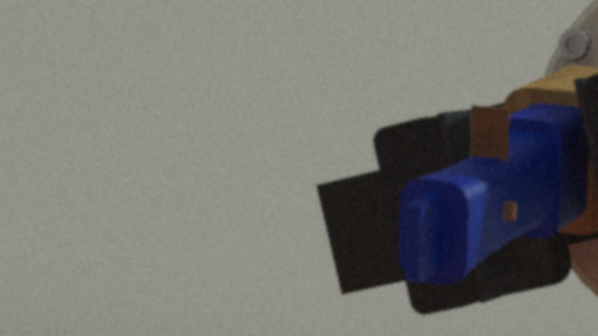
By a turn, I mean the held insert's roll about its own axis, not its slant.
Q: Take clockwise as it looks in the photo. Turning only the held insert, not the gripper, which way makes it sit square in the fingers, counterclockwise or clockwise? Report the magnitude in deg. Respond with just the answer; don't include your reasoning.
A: 18° counterclockwise
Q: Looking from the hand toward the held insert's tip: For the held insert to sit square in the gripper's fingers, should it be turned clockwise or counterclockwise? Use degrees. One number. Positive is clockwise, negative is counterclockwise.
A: 18
